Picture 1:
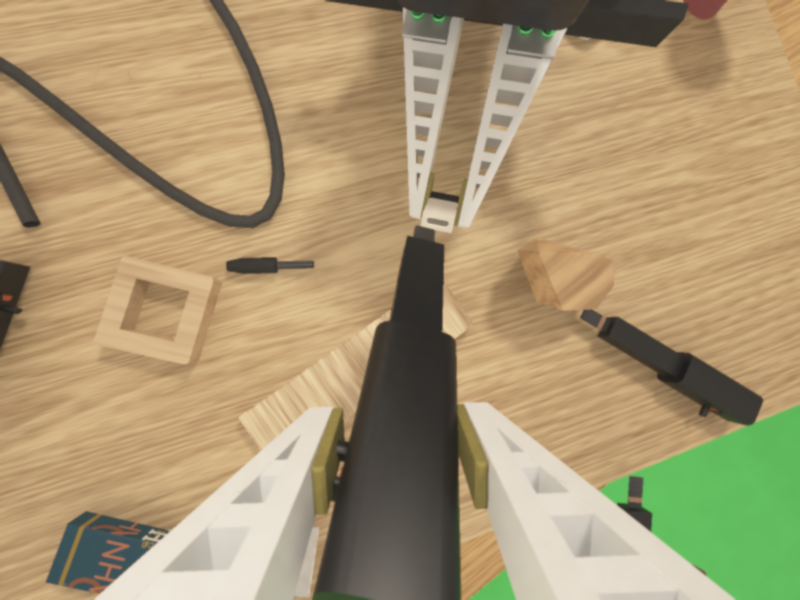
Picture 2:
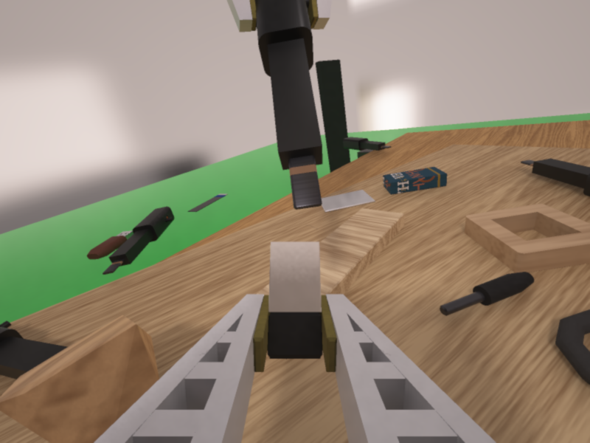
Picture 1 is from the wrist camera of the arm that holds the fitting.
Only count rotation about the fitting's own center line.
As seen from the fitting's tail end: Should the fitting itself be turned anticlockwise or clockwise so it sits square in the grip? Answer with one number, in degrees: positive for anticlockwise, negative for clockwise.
13

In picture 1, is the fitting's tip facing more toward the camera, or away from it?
Away

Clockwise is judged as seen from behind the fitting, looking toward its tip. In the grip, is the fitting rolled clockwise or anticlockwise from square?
Clockwise

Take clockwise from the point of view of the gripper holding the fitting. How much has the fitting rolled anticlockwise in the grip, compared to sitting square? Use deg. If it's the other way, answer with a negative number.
-13

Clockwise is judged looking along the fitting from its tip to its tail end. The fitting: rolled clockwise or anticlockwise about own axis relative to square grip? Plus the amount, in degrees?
13° anticlockwise
